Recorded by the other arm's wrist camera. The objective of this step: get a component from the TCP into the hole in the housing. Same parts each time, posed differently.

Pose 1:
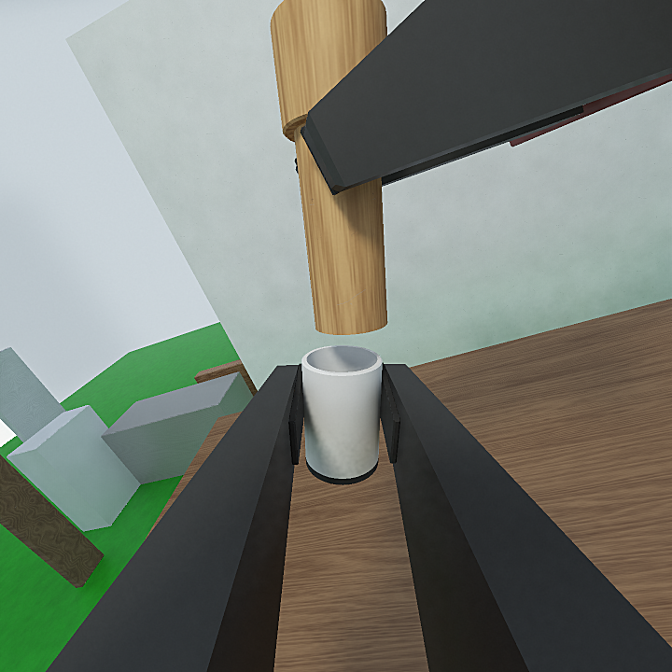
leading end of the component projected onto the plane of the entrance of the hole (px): (350, 358)

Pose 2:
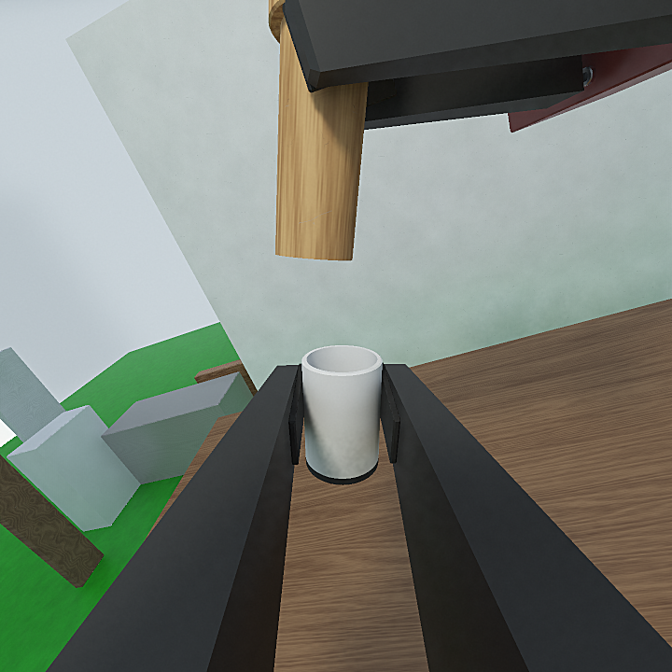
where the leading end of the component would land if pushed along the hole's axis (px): (316, 359)

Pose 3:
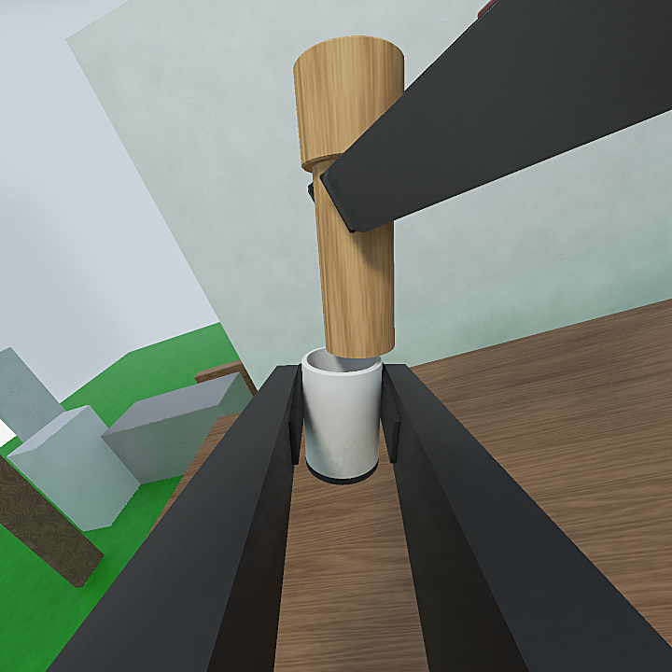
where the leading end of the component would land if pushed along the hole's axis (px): (359, 355)

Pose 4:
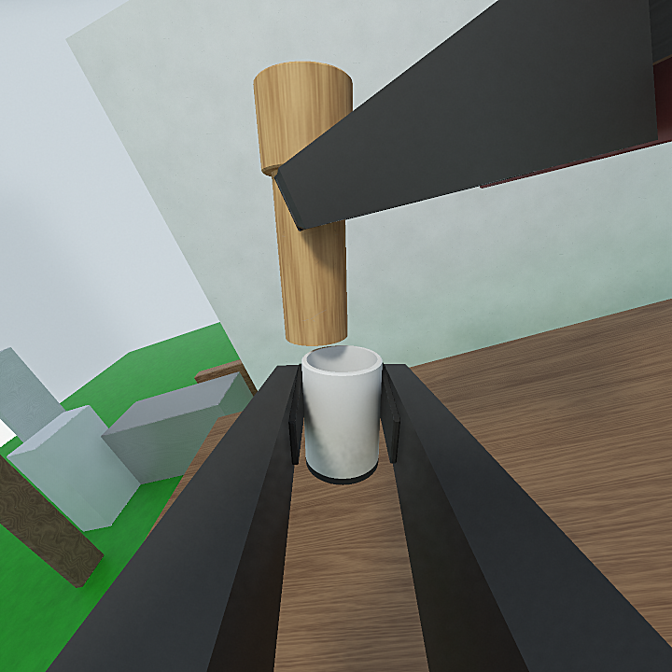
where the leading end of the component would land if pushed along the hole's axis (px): (317, 344)
